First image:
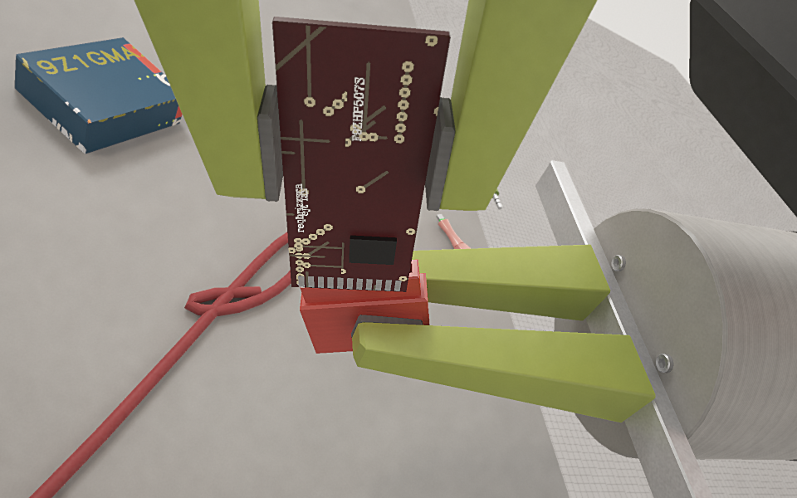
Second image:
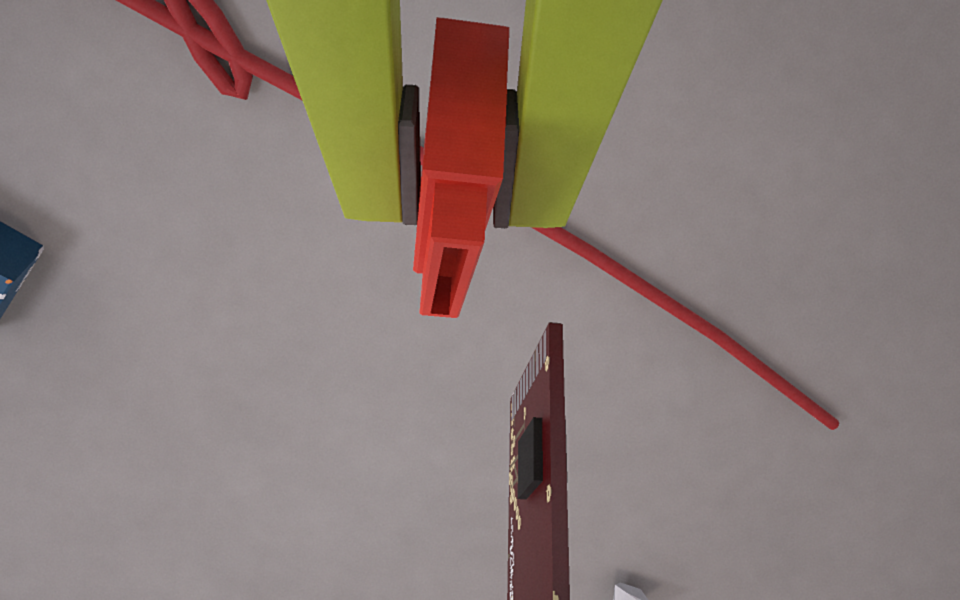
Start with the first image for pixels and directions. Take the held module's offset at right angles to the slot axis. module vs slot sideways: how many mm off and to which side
2.9 mm, left
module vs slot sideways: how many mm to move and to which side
2.9 mm, right
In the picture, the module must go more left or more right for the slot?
More right
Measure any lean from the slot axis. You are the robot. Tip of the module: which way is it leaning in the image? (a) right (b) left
b
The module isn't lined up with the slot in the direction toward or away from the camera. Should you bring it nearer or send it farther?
Farther
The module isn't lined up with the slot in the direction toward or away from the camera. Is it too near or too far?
Too near
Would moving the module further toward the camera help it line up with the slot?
No
